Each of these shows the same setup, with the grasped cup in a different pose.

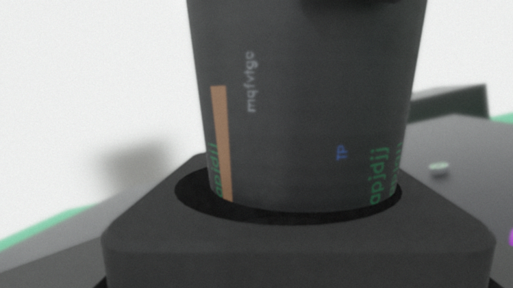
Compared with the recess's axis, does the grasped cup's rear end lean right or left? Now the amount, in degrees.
0 deg
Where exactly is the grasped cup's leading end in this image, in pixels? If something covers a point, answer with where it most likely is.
(300,178)
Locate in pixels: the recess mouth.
(286,180)

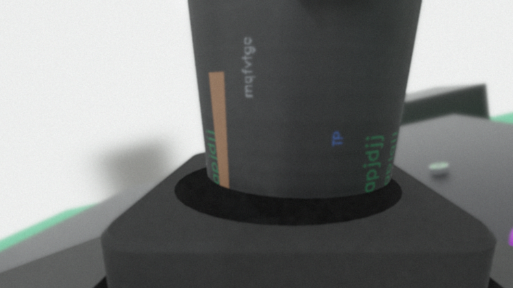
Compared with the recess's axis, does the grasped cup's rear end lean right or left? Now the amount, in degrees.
0 deg
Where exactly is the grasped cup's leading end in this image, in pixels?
(297,169)
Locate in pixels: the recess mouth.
(286,180)

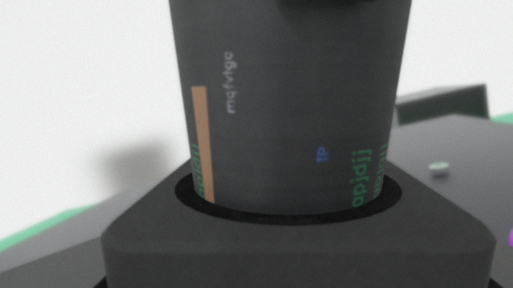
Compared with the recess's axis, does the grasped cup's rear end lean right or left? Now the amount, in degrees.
0 deg
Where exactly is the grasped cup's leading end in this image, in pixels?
(286,179)
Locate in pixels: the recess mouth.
(286,180)

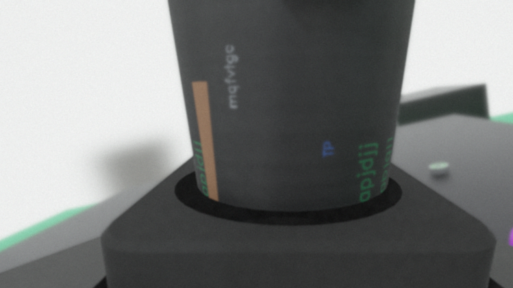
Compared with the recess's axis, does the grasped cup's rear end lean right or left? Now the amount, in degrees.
Left, 1 deg
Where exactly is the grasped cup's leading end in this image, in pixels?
(291,175)
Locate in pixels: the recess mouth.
(286,180)

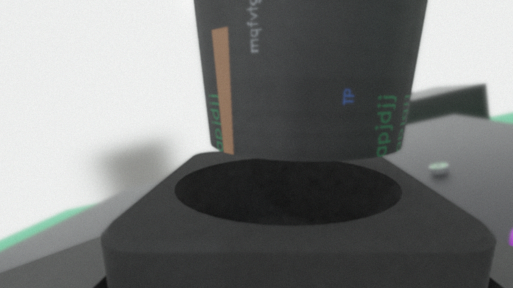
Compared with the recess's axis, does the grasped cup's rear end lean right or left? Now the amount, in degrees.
0 deg
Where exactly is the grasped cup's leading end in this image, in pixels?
(303,140)
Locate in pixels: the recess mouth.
(286,180)

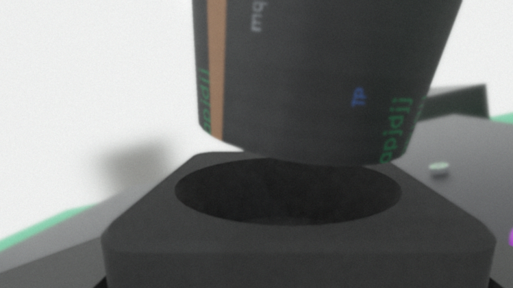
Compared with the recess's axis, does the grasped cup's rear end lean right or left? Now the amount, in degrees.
Right, 7 deg
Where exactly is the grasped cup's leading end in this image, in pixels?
(301,125)
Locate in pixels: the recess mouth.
(286,180)

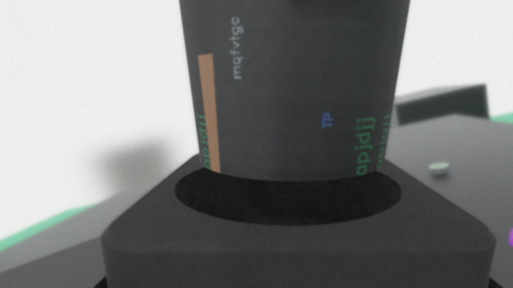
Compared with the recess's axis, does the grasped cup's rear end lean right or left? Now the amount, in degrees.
0 deg
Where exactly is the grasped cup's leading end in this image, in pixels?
(290,155)
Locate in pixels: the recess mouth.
(286,180)
